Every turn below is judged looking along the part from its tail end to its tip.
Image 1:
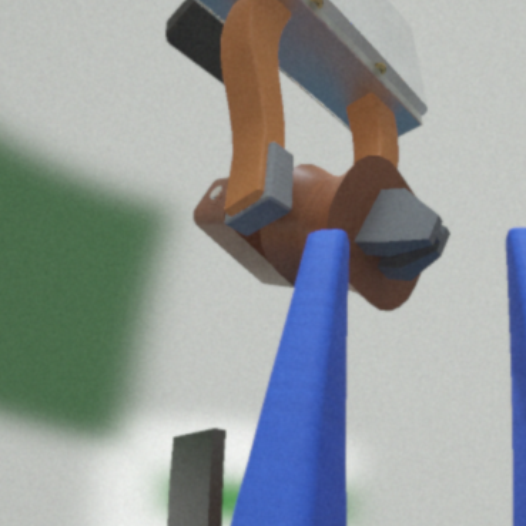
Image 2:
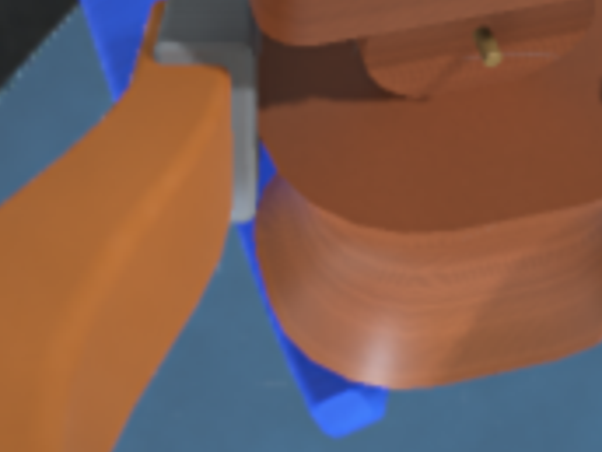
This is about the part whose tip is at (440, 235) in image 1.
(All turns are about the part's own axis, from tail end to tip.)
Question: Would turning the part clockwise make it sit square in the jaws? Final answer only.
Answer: yes
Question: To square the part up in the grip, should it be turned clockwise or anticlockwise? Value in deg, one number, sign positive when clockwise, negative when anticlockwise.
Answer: 14
